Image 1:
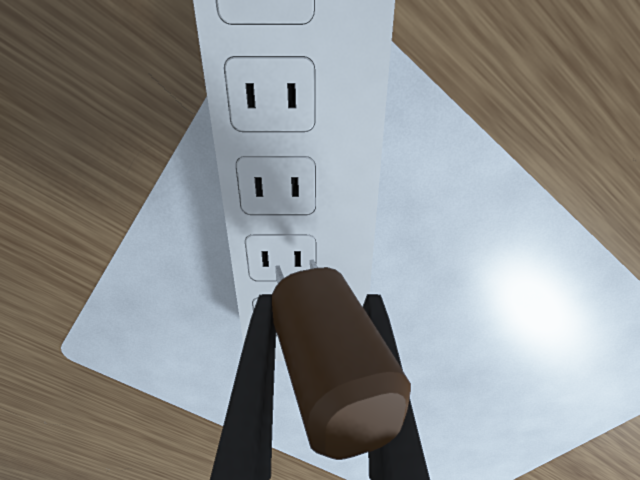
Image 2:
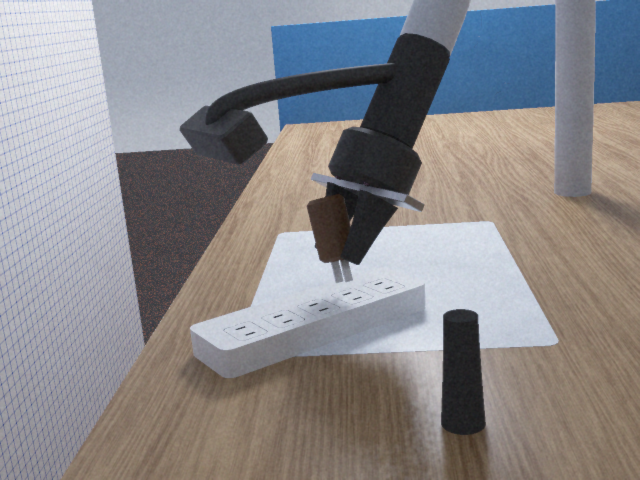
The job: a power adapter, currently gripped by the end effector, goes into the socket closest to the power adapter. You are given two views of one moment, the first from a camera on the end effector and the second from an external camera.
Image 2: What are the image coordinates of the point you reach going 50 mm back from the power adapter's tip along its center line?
[328, 215]

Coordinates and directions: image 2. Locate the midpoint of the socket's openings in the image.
[352, 296]

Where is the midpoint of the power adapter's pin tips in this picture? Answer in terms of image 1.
[294, 269]

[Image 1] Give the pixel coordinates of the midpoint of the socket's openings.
[281, 258]

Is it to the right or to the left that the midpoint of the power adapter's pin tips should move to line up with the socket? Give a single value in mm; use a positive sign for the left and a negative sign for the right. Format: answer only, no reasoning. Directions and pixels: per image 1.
5.5

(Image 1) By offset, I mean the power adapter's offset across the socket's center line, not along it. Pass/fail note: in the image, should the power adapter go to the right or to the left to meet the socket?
To the left

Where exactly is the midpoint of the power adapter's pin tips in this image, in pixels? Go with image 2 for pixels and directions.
[344, 281]

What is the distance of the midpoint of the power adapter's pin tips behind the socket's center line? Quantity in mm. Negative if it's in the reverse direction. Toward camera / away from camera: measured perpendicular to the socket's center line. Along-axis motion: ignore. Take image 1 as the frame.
-2.9

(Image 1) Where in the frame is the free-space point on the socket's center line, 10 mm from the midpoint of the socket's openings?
[278, 273]

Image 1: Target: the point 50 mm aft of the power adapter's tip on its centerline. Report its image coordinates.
[344, 379]

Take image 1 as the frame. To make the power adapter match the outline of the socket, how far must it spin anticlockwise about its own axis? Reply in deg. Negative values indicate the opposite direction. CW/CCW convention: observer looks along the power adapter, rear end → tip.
0

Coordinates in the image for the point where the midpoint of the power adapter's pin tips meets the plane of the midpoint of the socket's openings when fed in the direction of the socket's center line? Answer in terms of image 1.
[296, 254]

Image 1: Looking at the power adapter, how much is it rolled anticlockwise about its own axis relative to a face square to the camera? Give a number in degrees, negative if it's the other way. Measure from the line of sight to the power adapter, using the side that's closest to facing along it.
-18

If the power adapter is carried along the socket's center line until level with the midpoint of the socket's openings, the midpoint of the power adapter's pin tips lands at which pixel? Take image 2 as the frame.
[345, 294]

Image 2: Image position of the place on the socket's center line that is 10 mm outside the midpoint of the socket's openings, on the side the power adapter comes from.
[351, 283]

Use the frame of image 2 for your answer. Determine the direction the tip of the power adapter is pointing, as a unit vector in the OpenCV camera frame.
[0.23, 0.97, 0.03]
